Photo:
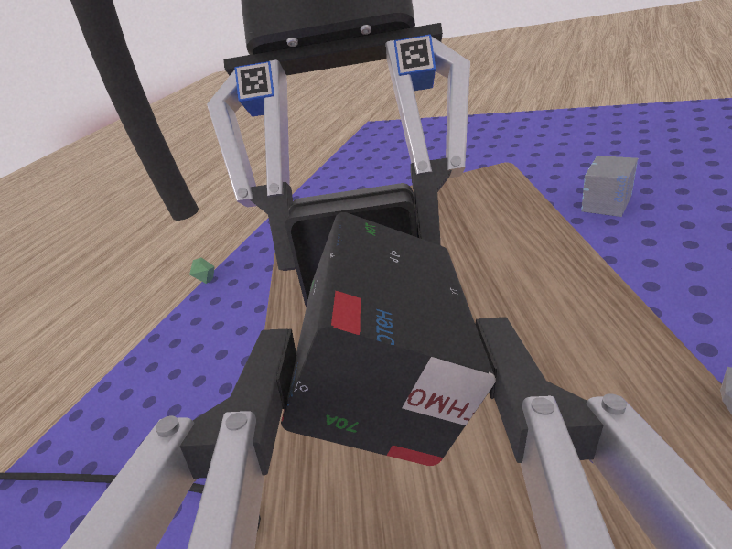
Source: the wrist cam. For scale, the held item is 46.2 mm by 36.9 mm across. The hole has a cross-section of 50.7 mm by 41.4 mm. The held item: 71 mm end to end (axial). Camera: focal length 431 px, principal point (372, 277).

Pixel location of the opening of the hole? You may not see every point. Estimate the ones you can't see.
(356, 259)
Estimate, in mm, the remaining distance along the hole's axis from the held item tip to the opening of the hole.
15.8 mm
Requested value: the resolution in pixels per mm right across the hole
2.3
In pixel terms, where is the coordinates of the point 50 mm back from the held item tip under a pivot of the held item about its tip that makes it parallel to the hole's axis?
(381, 343)
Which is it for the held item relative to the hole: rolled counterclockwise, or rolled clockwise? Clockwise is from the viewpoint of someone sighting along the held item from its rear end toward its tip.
clockwise
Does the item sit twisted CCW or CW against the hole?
It sits twisted 29° CW.
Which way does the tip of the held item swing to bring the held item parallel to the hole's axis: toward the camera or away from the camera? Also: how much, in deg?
away, 3°
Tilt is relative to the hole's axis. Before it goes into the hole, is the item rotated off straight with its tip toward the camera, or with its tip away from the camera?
It's rotated with its tip toward the camera.
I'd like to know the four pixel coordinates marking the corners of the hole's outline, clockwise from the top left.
(288, 222), (409, 204), (419, 293), (309, 307)
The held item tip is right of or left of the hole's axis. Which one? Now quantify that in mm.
right, 9.2 mm
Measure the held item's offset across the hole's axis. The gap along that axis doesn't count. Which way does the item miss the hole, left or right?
right
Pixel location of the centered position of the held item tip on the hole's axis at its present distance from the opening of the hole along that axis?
(355, 275)
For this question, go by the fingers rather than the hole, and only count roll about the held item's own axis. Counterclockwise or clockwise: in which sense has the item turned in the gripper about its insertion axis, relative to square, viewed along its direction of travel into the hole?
Clockwise
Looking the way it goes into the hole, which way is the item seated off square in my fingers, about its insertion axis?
Clockwise
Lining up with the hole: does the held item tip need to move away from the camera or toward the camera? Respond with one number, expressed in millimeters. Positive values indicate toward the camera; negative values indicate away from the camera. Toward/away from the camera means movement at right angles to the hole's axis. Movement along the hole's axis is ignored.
-2.5
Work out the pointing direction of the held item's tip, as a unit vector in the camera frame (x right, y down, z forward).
[-0.01, -0.49, 0.87]
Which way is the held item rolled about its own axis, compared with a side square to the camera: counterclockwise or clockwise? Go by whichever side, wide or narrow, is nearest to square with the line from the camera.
clockwise
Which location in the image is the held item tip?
(378, 269)
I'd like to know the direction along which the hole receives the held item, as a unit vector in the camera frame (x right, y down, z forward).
[0.00, -0.45, 0.89]
